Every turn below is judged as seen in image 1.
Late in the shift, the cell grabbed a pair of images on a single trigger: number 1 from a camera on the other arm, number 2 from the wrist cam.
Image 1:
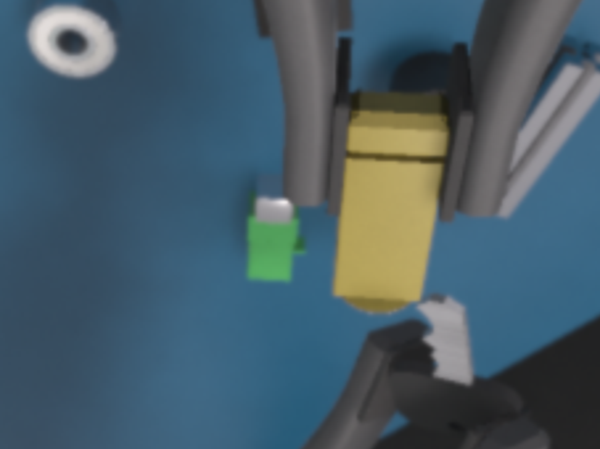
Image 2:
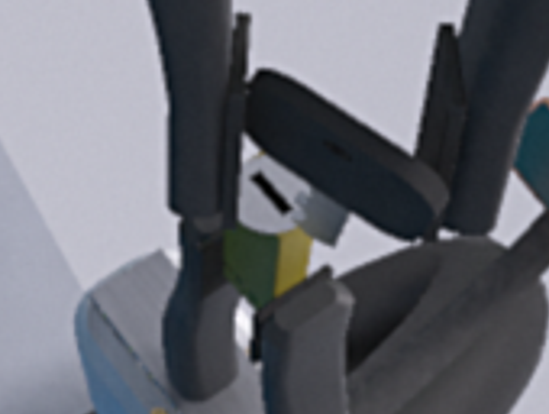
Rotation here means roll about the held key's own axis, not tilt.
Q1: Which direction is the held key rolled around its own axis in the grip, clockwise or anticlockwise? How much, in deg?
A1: anticlockwise, 31.2 degrees
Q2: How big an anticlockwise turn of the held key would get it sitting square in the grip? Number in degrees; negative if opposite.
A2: -31.2
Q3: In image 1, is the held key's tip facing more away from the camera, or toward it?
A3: toward
